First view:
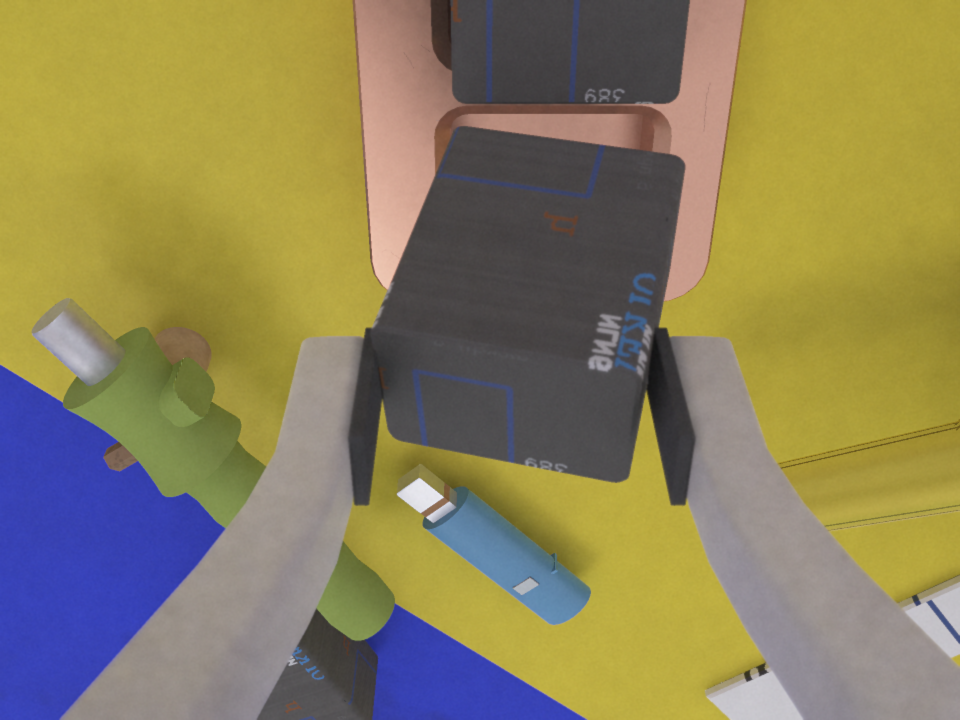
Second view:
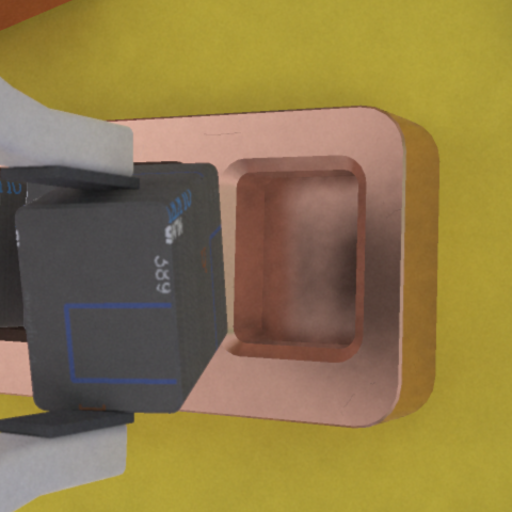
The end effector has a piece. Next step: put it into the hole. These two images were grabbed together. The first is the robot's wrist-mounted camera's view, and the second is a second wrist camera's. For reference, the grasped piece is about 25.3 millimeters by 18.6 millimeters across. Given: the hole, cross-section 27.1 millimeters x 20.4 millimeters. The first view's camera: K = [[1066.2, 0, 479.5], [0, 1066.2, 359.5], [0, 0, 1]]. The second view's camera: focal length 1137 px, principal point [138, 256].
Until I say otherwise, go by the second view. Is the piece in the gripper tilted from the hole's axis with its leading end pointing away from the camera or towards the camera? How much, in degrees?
Away, 17°
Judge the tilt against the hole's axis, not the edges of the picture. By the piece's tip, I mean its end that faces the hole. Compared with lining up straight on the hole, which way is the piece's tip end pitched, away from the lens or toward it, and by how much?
Away from the lens, 17°
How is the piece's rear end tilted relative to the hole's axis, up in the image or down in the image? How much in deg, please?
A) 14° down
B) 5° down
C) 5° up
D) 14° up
A
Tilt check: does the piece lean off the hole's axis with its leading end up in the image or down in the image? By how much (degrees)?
Up, 14°
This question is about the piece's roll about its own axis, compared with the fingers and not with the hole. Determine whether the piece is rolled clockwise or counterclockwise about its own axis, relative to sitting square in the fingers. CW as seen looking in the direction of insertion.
Counterclockwise
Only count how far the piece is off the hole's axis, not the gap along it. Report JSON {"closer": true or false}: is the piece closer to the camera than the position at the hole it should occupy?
{"closer": false}
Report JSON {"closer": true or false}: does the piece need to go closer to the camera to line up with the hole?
{"closer": true}
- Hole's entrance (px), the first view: [550, 191]
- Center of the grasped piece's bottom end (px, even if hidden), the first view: [565, 202]
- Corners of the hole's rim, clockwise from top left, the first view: [449, 120], [658, 120], [644, 257], [451, 257]
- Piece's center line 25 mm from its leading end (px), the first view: [514, 372]
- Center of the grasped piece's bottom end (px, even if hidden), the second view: [158, 253]
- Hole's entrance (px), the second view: [288, 258]
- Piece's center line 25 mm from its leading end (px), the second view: [109, 300]
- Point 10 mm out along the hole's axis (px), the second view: [260, 256]
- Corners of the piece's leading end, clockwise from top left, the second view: [91, 169], [215, 164], [225, 336], [105, 336]
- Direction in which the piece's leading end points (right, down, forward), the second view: [0.26, -0.23, 0.94]
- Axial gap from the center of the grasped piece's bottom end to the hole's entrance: 22.5 mm
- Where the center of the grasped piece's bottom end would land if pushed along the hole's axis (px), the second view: [230, 256]
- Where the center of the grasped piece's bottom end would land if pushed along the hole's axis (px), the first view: [554, 122]
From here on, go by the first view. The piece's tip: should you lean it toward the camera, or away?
away
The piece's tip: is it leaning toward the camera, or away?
toward
